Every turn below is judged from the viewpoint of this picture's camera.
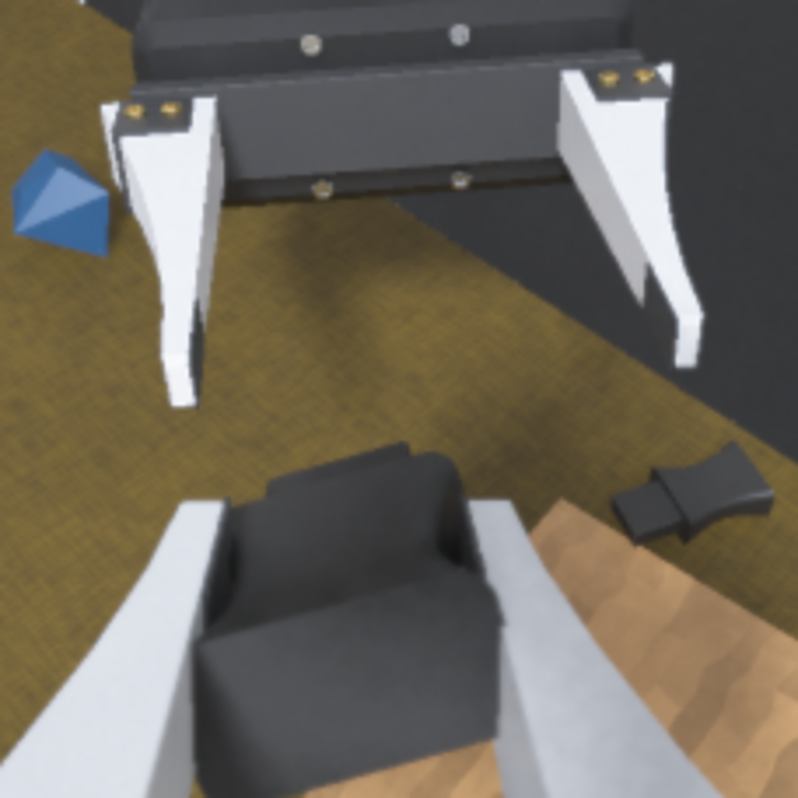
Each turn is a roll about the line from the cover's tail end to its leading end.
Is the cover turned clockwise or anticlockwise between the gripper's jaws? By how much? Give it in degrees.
16 deg anticlockwise
